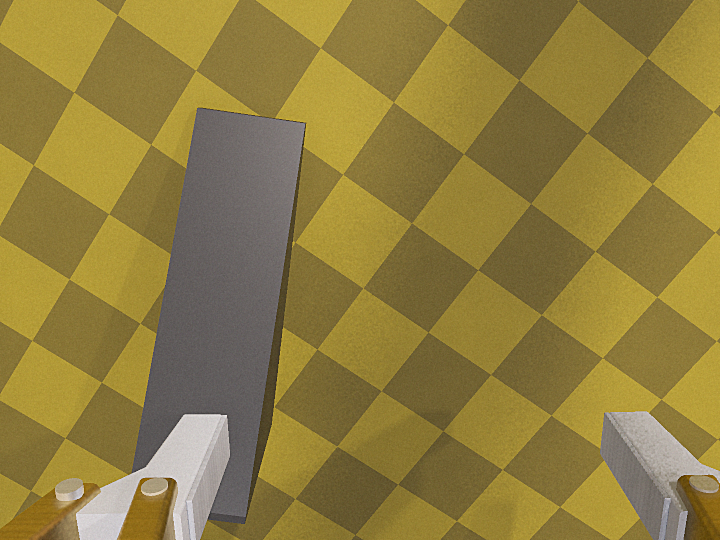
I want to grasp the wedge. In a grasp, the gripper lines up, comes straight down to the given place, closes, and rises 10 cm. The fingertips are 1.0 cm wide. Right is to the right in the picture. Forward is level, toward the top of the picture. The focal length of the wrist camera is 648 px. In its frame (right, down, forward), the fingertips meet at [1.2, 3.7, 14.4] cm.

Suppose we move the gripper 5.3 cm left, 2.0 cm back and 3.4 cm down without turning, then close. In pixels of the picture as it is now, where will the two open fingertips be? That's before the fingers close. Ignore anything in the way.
[71, 433] and [364, 431]

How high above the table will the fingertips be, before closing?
1.0 cm

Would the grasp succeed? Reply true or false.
true

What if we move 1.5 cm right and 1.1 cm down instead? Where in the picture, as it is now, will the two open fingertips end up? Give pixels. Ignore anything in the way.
[300, 410] and [648, 408]

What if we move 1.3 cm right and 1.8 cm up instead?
[274, 483] and [697, 480]
